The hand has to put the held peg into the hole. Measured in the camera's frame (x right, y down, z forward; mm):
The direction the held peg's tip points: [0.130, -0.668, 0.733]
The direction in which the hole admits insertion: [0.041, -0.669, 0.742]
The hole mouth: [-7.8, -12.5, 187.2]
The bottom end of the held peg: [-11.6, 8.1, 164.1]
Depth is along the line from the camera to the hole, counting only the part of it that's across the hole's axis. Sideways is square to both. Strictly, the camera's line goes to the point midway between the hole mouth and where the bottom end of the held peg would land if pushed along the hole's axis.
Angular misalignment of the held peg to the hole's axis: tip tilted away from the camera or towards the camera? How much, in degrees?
towards, 1°
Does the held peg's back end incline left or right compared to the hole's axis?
left
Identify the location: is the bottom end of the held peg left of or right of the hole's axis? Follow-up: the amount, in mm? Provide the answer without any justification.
left, 3 mm
